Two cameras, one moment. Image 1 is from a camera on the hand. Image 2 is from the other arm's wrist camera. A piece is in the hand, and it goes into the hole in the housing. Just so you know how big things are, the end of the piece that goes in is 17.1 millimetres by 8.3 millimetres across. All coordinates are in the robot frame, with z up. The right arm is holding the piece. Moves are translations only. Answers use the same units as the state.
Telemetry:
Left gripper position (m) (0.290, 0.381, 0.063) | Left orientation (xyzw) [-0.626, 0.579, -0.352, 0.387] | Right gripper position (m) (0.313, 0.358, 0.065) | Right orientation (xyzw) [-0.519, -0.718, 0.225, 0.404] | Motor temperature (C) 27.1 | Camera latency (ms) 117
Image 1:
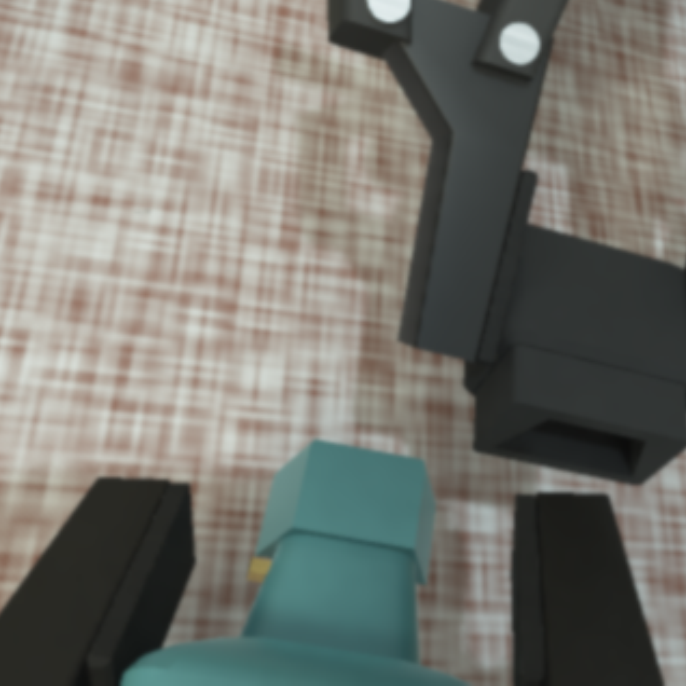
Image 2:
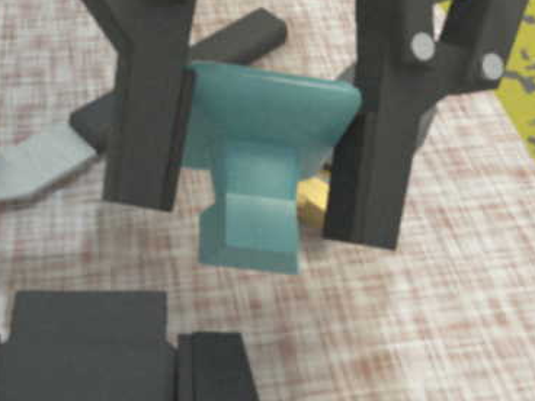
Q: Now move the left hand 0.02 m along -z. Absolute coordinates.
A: (0.290, 0.381, 0.043)
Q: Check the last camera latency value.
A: 117 ms
